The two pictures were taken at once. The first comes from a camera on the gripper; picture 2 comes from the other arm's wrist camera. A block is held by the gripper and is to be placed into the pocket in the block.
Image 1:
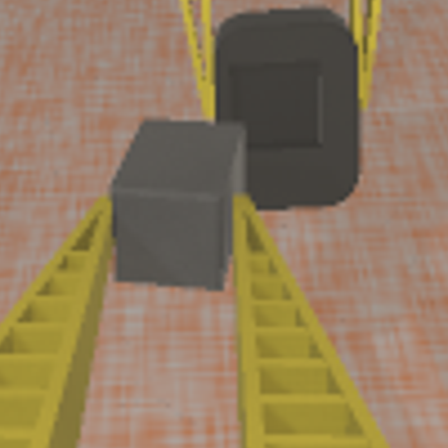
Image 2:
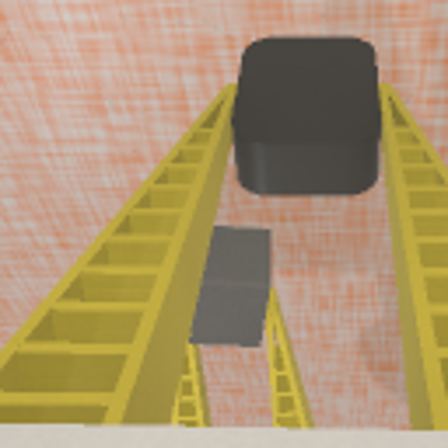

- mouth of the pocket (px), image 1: [276, 106]
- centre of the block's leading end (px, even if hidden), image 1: [194, 164]
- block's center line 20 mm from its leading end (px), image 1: [177, 213]
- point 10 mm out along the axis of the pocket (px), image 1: [278, 120]
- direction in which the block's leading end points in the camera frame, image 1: [0.21, -0.50, 0.84]
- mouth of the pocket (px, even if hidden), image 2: [298, 147]
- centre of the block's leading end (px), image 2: [233, 253]
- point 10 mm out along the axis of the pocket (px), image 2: [299, 178]
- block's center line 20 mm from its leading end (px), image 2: [228, 296]
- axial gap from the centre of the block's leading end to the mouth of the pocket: 36.1 mm
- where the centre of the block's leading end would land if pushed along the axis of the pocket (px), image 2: [223, 148]
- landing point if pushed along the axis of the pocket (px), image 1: [197, 110]
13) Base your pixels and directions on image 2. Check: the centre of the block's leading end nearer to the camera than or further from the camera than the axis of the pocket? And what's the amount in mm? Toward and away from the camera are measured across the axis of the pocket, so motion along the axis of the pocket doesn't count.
1.8 mm further
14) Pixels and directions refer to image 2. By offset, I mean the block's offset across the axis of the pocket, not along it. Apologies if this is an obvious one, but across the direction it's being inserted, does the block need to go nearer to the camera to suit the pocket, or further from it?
nearer
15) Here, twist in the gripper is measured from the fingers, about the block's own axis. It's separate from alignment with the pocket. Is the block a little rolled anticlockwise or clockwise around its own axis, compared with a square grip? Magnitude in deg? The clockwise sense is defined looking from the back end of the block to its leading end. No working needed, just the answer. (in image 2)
1° anticlockwise
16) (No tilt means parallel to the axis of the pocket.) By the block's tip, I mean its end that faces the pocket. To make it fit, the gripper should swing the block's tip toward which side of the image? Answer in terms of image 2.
Left
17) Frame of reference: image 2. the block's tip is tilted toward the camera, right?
yes
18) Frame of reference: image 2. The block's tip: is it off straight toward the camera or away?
Toward, by 7°.
